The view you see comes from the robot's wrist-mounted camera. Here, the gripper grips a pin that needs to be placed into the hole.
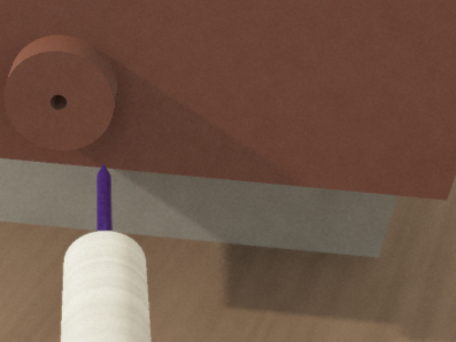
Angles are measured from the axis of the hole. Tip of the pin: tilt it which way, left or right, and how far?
6° to the right
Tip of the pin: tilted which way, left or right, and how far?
6° to the left
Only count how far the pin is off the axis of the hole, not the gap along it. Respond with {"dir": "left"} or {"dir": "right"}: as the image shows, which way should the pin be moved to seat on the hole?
{"dir": "left"}
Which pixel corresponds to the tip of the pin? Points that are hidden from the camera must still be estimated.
(103, 165)
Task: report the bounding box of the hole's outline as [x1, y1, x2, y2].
[50, 94, 67, 110]
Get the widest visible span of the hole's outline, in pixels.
17 px
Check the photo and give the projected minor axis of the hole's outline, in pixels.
15 px
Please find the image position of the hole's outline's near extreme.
(60, 95)
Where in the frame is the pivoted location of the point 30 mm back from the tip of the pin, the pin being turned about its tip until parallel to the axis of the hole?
(79, 309)
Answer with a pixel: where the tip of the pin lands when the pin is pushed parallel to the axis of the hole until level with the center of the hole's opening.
(113, 106)
